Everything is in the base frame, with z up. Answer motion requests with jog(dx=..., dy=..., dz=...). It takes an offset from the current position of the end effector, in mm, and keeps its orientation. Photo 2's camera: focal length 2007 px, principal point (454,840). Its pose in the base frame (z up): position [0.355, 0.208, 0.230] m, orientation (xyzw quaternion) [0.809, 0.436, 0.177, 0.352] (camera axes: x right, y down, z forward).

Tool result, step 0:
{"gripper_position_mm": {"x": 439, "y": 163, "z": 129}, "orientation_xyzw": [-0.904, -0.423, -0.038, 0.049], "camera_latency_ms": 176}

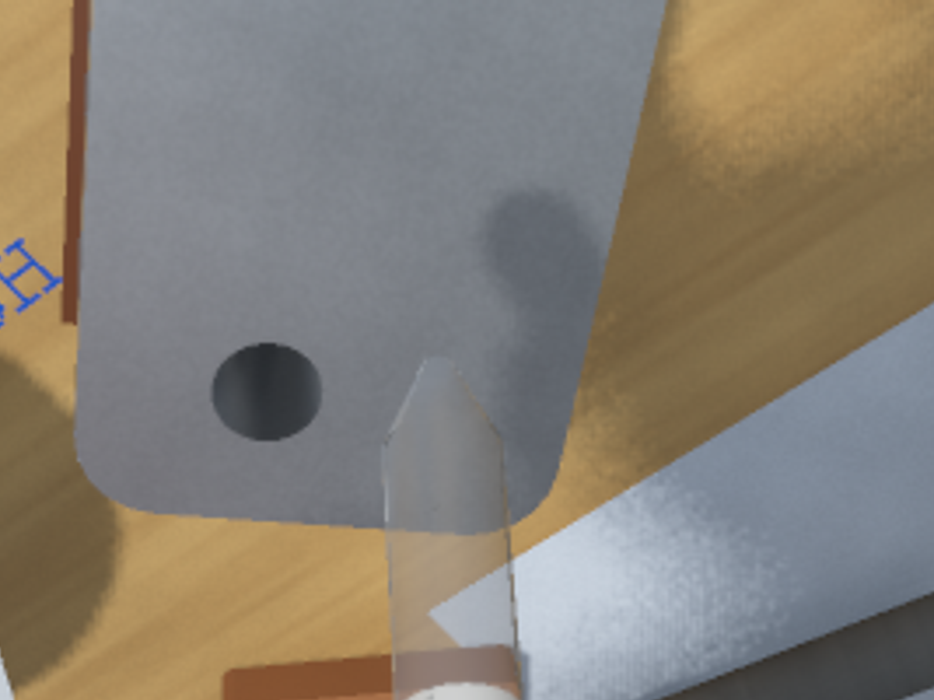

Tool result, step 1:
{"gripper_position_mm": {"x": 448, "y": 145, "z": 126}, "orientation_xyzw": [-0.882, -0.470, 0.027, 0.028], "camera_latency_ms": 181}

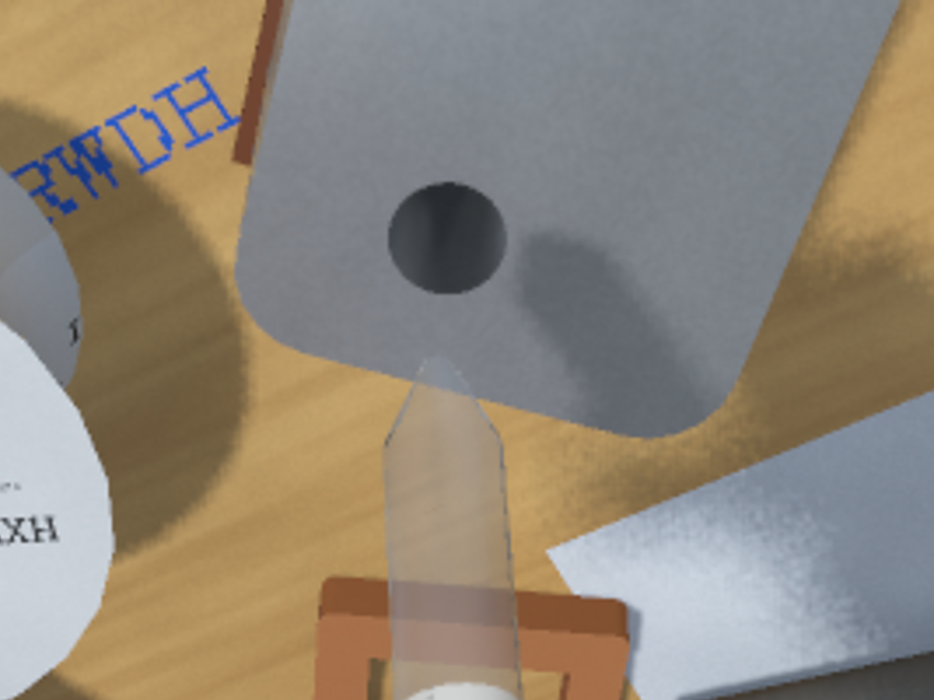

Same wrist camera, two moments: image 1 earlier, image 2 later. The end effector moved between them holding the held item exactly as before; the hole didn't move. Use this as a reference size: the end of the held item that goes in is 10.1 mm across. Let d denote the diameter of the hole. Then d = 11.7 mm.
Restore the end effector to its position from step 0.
jog(dx=-9, dy=18, dz=3)

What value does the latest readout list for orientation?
[-0.882, -0.470, 0.027, 0.028]

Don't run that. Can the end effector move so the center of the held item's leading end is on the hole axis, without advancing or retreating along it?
jog(dx=3, dy=-1, dz=0)
